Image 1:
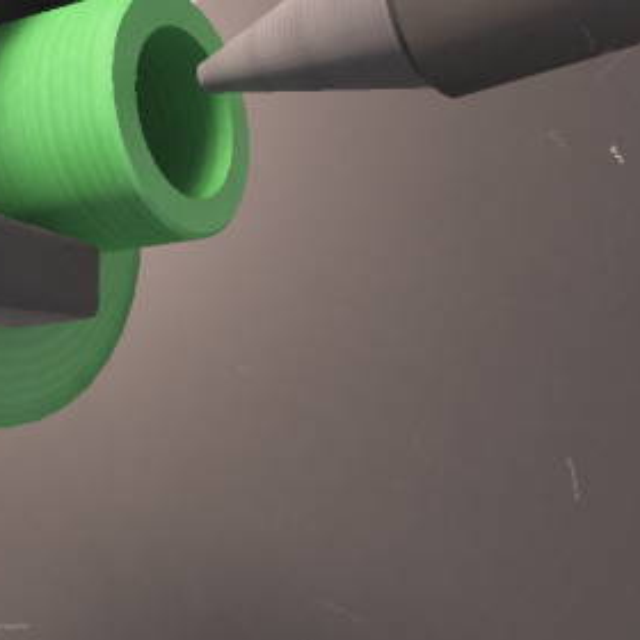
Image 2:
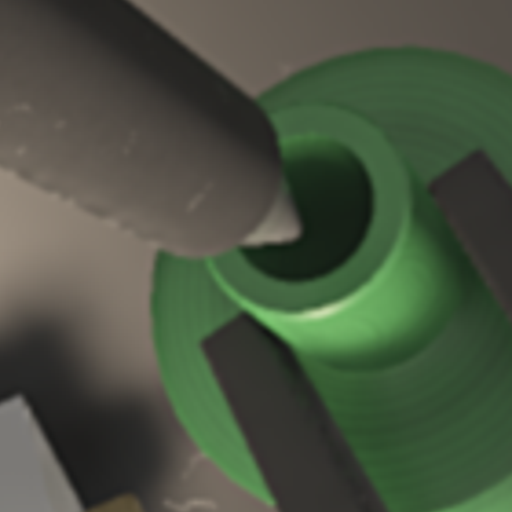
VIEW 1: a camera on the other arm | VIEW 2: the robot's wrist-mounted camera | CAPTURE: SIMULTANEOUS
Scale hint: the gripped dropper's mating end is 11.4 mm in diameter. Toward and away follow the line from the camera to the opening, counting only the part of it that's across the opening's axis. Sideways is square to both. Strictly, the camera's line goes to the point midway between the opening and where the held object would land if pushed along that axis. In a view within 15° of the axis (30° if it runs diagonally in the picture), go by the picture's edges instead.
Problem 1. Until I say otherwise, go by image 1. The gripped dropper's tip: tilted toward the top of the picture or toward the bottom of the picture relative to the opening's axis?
Down
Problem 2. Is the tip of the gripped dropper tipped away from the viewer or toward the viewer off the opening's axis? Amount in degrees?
3° away
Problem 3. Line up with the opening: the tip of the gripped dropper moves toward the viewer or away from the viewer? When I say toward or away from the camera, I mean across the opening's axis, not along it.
Away
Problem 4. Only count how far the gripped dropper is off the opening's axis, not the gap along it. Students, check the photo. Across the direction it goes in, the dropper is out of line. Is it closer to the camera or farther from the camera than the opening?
Closer
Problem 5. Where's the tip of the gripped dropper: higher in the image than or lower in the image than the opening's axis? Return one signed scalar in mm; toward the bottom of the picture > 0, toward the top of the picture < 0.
-2.3
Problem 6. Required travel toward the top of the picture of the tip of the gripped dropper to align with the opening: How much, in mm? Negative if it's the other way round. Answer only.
-2.3
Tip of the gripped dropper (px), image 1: (206,78)
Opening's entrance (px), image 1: (186,114)
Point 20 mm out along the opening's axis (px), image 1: (409,67)
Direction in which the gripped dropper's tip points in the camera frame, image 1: [-0.84, 0.06, 0.53]
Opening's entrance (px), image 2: (301,208)
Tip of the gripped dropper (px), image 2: (288,226)
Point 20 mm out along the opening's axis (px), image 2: (220,127)
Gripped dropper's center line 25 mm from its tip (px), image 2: (177,155)
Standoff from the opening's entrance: 3.6 mm
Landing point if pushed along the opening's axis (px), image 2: (301,239)
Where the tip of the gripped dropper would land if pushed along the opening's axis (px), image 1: (169,86)
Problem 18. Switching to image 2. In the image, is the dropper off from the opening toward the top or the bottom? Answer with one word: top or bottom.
bottom
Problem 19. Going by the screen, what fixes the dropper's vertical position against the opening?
Bring it higher
